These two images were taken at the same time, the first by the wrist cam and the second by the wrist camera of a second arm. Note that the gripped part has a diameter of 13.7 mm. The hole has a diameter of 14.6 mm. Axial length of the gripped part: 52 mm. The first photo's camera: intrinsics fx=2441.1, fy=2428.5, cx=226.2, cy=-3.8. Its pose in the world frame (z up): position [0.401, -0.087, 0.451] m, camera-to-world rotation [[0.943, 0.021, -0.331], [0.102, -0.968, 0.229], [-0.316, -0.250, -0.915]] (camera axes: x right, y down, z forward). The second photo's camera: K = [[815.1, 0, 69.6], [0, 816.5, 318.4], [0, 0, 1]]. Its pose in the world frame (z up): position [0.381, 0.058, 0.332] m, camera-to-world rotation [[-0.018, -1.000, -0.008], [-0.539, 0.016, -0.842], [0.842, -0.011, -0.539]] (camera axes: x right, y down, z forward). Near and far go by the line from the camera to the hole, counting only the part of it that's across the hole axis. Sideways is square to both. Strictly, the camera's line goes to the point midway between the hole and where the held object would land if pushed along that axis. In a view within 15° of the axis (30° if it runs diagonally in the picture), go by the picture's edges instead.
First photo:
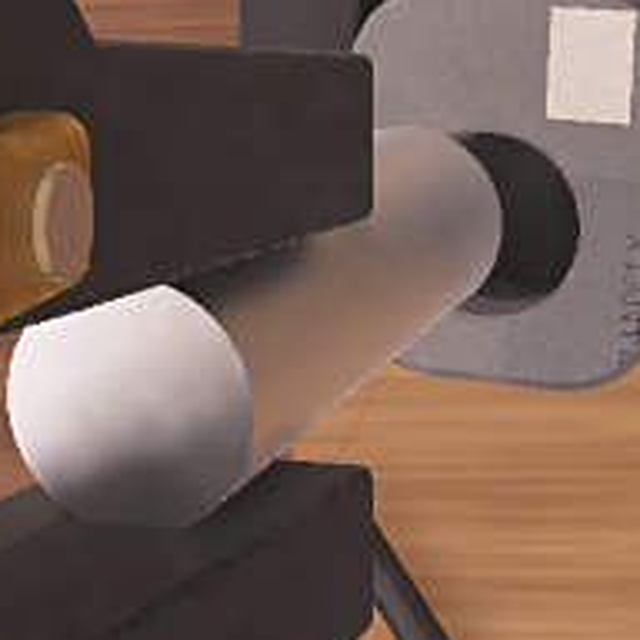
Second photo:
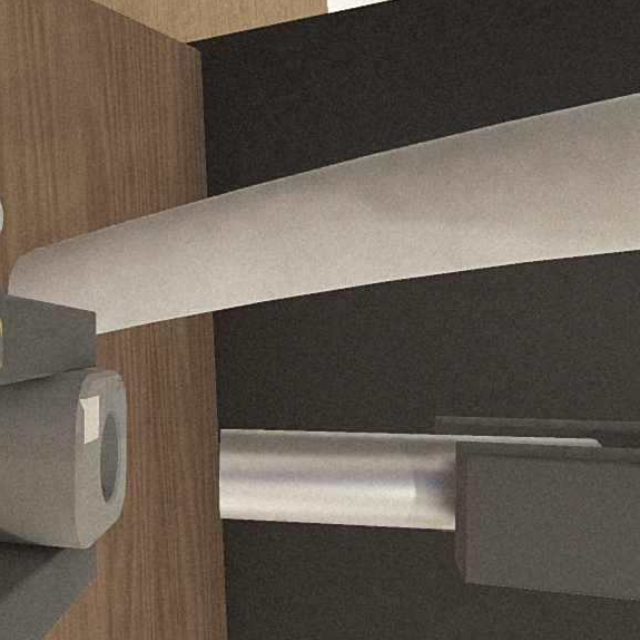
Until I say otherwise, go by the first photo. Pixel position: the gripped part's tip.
(408, 220)

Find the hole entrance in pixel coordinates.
(486, 225)

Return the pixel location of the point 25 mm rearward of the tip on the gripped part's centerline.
(297, 294)

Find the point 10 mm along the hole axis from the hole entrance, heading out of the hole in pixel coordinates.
(453, 242)

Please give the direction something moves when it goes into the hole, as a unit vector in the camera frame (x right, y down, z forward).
[0.35, -0.04, 0.94]

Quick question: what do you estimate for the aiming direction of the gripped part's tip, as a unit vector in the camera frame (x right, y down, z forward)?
[0.34, -0.10, 0.93]

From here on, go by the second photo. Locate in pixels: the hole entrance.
(111, 457)

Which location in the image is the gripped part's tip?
(221, 473)

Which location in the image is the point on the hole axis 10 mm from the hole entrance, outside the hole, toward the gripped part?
(171, 460)

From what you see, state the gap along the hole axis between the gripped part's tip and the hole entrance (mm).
18.2

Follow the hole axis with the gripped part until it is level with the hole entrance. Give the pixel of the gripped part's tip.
(107, 467)

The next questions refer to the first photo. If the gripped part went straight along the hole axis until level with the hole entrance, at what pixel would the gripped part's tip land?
(472, 192)

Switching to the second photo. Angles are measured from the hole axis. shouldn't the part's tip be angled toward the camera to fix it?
no

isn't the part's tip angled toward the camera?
yes

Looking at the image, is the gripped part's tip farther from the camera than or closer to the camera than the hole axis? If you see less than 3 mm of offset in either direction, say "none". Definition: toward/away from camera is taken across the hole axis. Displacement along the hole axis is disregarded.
none

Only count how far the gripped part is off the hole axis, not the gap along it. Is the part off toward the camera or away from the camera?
toward the camera
